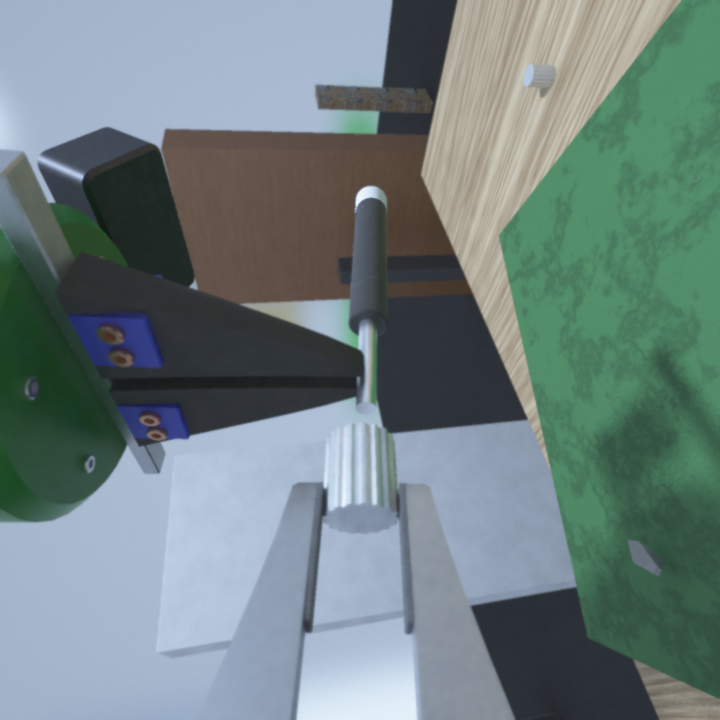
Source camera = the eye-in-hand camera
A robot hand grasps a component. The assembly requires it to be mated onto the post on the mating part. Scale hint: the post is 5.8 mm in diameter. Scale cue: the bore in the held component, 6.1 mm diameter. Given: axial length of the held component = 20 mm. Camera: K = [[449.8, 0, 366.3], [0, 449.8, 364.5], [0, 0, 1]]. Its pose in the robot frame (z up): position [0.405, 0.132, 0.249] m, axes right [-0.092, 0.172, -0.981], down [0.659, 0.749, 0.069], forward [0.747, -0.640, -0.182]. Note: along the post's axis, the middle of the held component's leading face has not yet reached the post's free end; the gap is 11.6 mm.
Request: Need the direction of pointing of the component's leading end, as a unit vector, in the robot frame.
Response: [0.00, -0.99, -0.16]
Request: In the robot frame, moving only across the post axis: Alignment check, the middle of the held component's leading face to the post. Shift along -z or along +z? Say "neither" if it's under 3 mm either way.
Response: neither
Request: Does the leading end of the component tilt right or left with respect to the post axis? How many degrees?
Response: 2° left
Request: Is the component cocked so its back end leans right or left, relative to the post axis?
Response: right
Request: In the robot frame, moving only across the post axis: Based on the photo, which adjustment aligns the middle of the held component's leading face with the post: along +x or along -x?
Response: +x
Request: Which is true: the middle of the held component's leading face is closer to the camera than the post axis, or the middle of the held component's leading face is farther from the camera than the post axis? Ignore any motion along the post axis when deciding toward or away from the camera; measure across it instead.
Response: closer
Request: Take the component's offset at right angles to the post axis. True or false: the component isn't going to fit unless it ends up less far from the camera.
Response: False
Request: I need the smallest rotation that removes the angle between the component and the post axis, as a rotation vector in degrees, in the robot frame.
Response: [2, 0, -1]
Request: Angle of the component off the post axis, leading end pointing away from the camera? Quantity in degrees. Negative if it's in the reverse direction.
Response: 1
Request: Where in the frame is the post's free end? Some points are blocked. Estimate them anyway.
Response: (365, 408)
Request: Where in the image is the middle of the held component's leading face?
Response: (360, 441)
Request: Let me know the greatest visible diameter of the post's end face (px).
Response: 21
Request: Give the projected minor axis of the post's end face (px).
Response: 12
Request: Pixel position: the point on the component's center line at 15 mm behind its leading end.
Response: (360, 497)
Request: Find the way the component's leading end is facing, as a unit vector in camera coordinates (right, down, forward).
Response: [-0.01, -0.75, 0.66]
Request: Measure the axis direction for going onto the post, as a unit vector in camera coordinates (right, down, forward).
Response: [0.02, -0.76, 0.65]
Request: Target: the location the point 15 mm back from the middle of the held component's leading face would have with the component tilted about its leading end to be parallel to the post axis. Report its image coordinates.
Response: (358, 497)
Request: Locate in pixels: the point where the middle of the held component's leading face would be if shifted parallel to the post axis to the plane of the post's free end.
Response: (361, 404)
